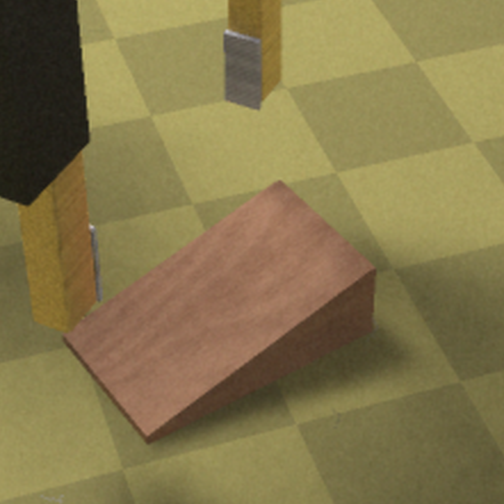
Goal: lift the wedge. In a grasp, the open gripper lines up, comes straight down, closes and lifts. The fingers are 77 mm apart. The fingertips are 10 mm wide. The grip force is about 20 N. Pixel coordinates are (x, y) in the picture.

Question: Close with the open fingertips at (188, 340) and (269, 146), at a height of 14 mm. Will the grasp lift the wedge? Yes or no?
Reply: No
